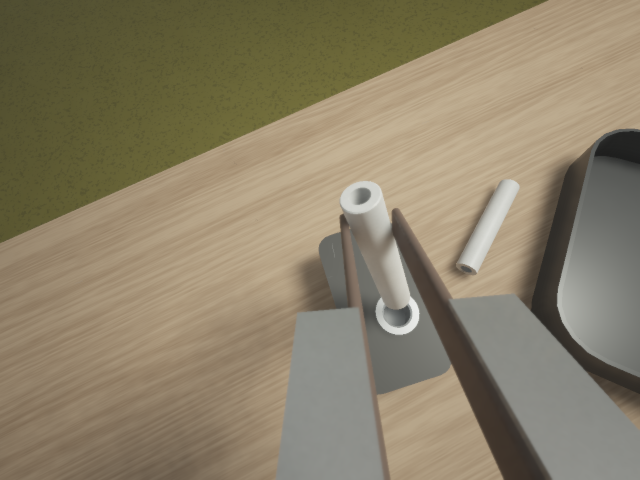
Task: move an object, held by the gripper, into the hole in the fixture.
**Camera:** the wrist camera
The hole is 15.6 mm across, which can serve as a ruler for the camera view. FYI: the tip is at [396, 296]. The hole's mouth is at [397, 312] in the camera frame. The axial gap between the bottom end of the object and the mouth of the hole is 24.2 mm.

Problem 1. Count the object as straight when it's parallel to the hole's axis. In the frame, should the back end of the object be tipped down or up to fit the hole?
down

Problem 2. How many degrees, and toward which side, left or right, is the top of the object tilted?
14 degrees, left

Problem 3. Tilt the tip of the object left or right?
Left

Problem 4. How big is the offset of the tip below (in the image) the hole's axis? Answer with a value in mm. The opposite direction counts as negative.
-4

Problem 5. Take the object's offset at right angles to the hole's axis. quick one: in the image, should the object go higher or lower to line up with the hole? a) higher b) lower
b
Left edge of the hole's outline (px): [384, 312]
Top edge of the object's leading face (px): [395, 284]
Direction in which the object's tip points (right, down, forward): [0.34, 0.56, 0.75]
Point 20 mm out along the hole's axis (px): [401, 306]
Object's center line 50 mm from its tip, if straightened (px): [411, 268]
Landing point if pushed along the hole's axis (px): [391, 305]
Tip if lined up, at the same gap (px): [402, 304]
